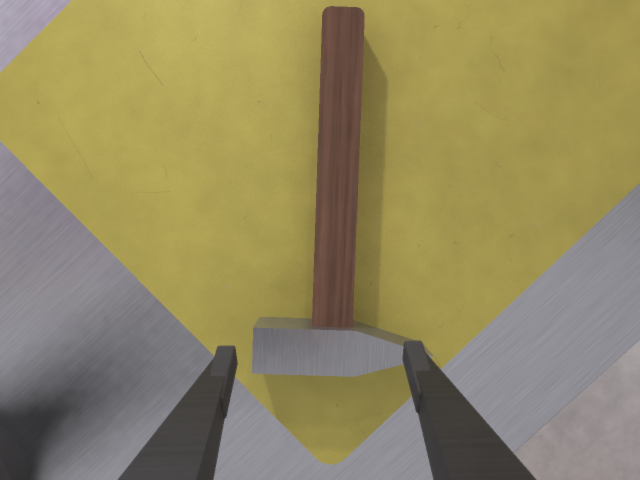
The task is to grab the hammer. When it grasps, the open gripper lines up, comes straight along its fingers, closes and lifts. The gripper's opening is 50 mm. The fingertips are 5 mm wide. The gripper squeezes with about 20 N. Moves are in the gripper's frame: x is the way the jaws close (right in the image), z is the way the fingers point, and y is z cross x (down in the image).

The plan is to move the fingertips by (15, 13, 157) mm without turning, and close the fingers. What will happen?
It swings in the fingers, since they grip too far from its center of mass.
